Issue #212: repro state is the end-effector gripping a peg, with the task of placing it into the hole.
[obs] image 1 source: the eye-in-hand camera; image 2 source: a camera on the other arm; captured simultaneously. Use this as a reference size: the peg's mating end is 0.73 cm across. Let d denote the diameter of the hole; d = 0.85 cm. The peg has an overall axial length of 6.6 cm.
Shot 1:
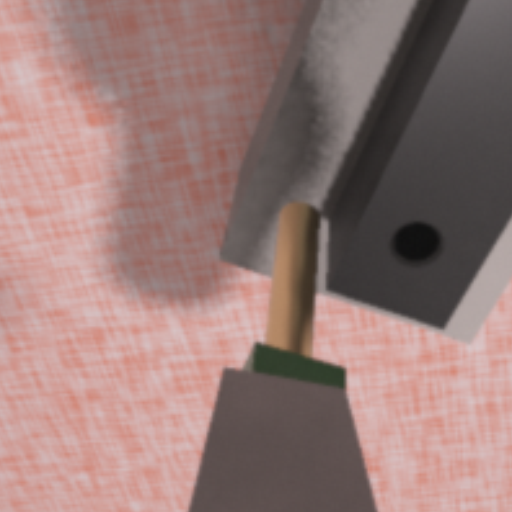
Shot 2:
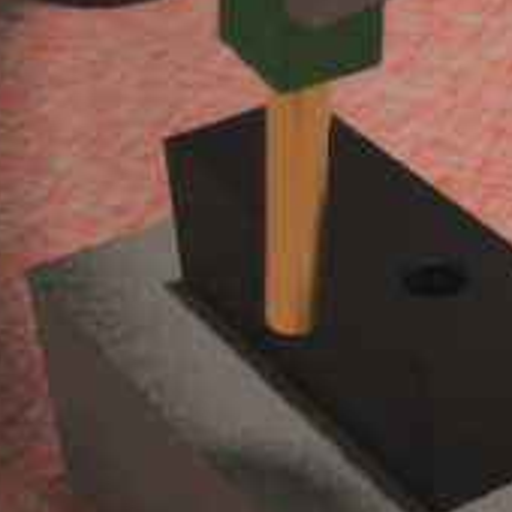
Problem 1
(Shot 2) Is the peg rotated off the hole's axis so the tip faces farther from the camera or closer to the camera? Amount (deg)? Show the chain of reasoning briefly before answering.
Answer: If it were straight, the peg would be seen about 56° from end-on
It's seen about 51° from end-on
Its rear end leans 56 - 51 = 5° closer to the camera, so its tip points farther from the camera
=> 5° farther

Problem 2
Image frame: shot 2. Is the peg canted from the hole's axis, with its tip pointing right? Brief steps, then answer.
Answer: Tip at [293, 322]
30 mm back along its center line: [298, 125]
If it were straight, that would be at [273, 115]
The difference has a component of 24.0 px right
At about 8.46 px/mm, that's 24.0 / 8.46 = 2.8 mm
Its rear end leans asin(2.8 / 30) = 5° that way, so its tip points left
=> No

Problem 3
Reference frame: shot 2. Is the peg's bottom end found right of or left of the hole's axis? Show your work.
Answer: Tip at [293, 322], hole at [434, 276]
Gap along the axis ≈ 2.4 mm
Pushed straight in, it lands at [294, 337]
Its miss has a component of 142.9 px left
Scale that way ≈ 7.54 px/mm
Offset = 142.9 / 7.54 = 19.0 mm
=> Left

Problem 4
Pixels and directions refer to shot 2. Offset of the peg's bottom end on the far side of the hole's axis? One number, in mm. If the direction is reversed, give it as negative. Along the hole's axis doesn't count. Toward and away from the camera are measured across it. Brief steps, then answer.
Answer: Shot 2: tip at [293, 322], hole at [434, 276]
Shot 1: tip at [300, 214], hole at [416, 244]
Let g be the gap along the axis, d the offset away from shot 2's camera, and s the offset to the right in shot 2
s ≈ -19.0 mm
In shot 2 it looks -5.3 mm out along the axis: 0.84 g + 0.55 d + 0.02 s = -5.3
In shot 1 it looks -19.9 mm across the axis (right is positive): 0.88 d + 0.48 s = -19.9
Solving: g = 2.2 mm, d = -12.2 mm
=> -12.2
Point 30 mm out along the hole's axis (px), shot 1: [429, 346]
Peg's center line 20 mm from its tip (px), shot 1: [293, 290]
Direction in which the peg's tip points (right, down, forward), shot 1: [0.01, -0.64, 0.77]
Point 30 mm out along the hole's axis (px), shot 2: [426, 76]
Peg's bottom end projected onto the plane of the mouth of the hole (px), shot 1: [300, 208]
